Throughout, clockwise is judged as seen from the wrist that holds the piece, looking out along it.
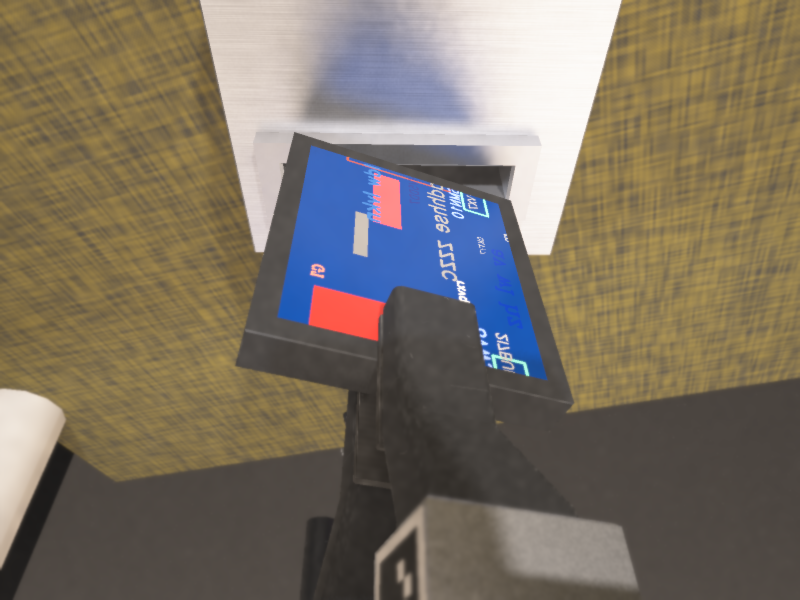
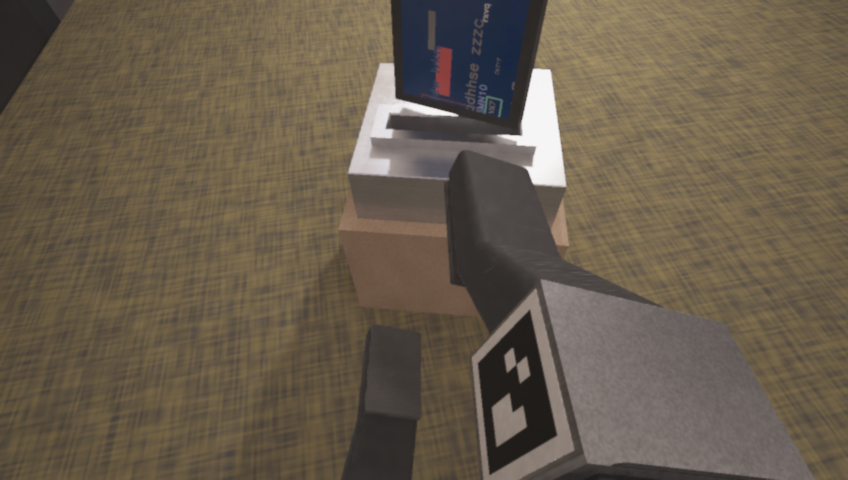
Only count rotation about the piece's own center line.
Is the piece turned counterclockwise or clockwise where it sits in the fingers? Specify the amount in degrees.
0°
